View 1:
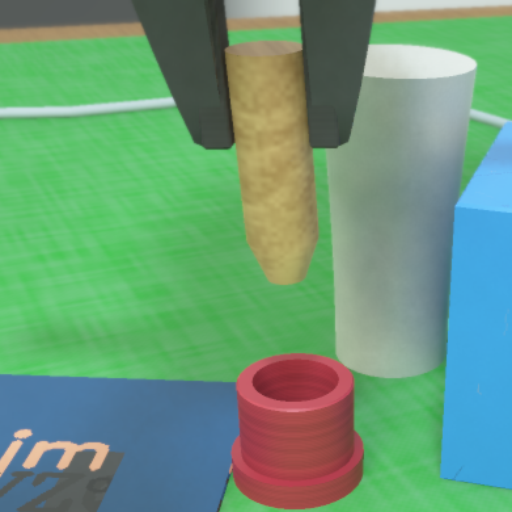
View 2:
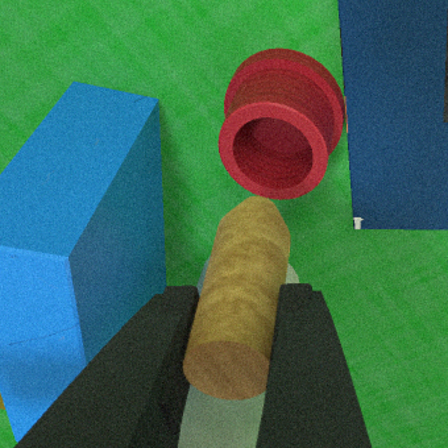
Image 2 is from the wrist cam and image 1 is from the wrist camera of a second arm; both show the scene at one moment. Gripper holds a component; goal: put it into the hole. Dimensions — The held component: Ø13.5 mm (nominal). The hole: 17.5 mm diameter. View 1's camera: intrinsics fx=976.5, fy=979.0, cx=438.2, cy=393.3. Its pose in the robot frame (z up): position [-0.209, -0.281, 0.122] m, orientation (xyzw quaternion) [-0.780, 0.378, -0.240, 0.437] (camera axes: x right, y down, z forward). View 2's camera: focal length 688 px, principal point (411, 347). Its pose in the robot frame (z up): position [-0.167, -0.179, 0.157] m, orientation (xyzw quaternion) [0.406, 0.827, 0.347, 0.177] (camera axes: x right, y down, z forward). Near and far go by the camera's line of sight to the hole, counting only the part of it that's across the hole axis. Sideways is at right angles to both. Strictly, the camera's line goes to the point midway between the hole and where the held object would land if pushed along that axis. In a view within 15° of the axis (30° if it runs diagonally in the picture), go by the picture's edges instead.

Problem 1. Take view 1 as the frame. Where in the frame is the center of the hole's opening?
(295, 379)
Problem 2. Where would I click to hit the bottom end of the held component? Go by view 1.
(286, 276)
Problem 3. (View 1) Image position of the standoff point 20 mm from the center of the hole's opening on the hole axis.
(292, 289)
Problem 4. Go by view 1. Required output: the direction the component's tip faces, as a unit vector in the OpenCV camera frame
[0.01, 0.86, 0.50]
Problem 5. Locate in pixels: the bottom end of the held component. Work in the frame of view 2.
(259, 211)
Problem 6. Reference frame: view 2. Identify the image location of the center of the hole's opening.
(273, 154)
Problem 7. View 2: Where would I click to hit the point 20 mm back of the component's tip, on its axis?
(246, 278)
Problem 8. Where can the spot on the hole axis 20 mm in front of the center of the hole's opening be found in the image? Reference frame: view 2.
(257, 207)
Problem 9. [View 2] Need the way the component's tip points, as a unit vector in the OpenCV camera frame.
[-0.04, -0.72, 0.69]
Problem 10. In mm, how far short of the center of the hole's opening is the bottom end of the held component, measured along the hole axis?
23.1 mm
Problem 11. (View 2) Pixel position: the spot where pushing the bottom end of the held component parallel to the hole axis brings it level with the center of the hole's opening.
(276, 150)
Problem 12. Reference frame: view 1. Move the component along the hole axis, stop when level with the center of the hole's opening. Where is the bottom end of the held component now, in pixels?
(290, 382)
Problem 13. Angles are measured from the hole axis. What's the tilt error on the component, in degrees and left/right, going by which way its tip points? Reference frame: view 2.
3° left
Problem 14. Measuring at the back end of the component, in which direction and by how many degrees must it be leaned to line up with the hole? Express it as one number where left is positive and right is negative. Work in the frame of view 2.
+3°
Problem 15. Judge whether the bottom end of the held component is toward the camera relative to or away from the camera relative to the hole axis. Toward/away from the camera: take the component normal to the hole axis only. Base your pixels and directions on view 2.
toward
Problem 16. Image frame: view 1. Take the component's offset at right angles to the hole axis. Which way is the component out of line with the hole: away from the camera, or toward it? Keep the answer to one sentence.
It is out of line toward the camera.
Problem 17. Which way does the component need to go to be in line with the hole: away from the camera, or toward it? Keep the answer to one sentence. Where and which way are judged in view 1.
It needs to go away from the camera.
